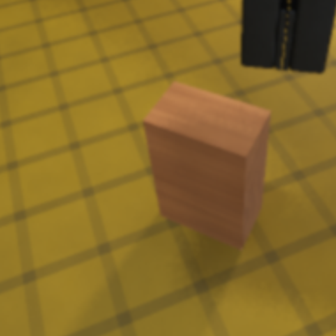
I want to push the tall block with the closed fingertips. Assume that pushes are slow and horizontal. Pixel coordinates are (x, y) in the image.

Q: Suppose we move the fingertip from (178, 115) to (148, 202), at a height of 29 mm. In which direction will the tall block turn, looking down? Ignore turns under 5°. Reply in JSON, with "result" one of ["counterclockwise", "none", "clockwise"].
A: {"result": "counterclockwise"}
